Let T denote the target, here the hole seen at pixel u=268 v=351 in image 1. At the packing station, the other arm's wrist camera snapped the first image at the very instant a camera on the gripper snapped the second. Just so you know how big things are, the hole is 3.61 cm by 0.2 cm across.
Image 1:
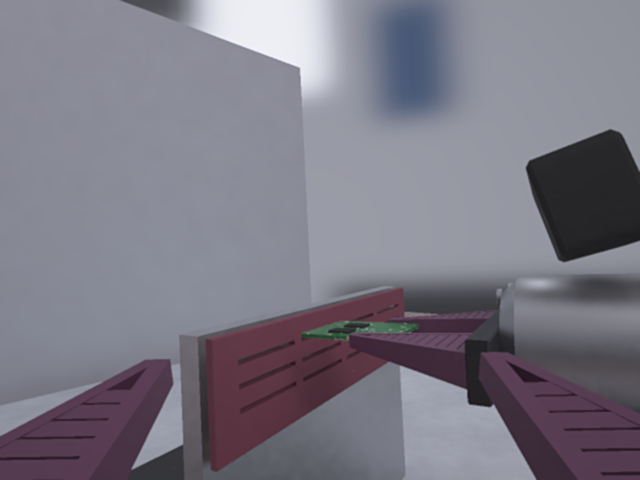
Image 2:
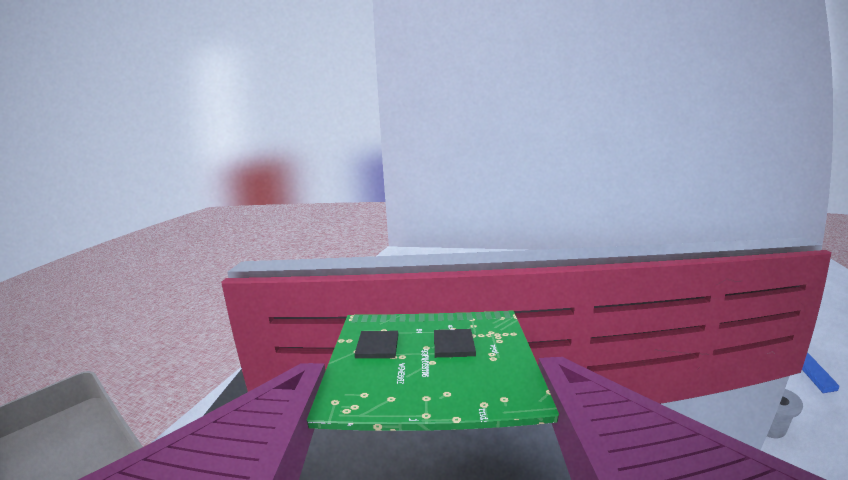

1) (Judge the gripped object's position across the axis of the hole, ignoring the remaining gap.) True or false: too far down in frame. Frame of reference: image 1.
False

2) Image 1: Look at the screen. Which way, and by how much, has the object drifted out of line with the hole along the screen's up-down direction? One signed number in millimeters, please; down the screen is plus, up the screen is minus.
-11.2 mm

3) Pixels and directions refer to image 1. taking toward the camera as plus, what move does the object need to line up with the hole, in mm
+22.3 mm

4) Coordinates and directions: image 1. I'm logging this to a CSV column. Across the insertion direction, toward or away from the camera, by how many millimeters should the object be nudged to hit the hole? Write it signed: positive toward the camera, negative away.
22.3

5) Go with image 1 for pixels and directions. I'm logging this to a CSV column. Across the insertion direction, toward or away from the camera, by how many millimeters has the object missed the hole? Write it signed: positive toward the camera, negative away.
-22.3

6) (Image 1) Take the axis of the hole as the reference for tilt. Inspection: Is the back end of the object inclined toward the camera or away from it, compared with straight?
The back end is inclined 2.1° away from the camera.

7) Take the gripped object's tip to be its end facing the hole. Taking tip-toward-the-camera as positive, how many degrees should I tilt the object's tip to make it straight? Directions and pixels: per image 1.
-2.1 degrees

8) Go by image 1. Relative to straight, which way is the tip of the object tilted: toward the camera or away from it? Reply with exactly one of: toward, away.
toward
